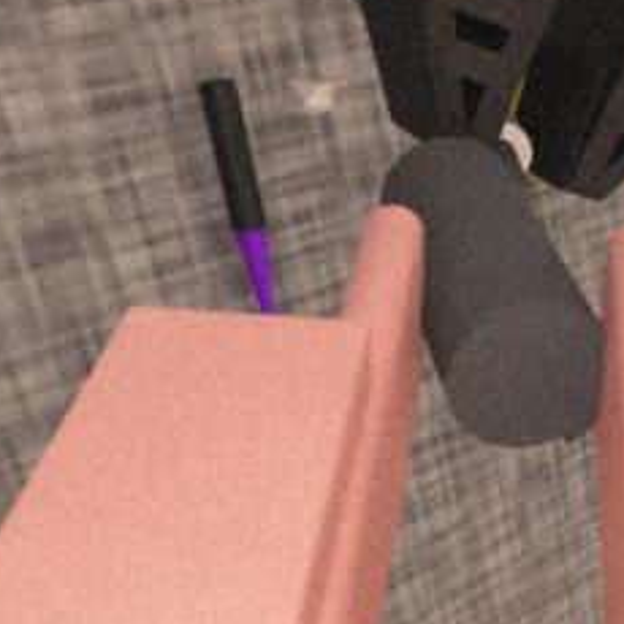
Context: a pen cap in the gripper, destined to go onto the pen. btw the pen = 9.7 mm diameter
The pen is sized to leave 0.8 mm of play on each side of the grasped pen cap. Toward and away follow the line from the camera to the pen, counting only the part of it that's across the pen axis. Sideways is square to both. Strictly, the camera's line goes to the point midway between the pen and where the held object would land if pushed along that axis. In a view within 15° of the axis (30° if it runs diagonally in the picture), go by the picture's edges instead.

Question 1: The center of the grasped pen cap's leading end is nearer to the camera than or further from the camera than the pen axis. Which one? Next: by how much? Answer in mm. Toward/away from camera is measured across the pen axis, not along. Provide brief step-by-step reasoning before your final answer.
Leading end at (448, 199), pen at (521, 196)
Gap along the axis ≈ 0.6 mm
Pushed straight on, it lands at (446, 197)
Its miss has a component of 36.7 px nearer to the camera
Scale that way ≈ 7.97 px/mm
Offset = 36.7 / 7.97 = 4.6 mm
Answer: 4.6 mm nearer

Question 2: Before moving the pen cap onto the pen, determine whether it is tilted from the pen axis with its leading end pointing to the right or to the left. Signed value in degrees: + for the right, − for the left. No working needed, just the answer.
+1

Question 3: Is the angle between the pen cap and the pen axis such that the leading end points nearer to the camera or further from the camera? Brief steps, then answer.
If it were straight, the pen cap would be seen about 30° from end-on
It's seen about 27° from end-on
Its tail end leans 30 - 27 = 3° nearer to the camera, so its leading end points further from the camera
Answer: further

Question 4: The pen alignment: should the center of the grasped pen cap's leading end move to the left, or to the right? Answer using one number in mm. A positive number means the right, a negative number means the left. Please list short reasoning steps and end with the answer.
Leading end at (448, 199), pen at (521, 196)
Gap along the axis ≈ 0.6 mm
Pushed straight on, it lands at (446, 197)
Its miss has a component of 64.6 px to the left
Scale that way ≈ 9.11 px/mm
Offset = 64.6 / 9.11 = 7.1 mm
Answer: +7.1

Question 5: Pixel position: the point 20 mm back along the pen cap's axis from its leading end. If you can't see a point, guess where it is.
(490, 289)

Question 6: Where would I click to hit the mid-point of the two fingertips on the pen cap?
(512, 310)

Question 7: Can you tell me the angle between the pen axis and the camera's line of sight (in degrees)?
32

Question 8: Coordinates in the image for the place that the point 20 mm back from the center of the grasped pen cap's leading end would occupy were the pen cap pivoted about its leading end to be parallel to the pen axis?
(499, 295)
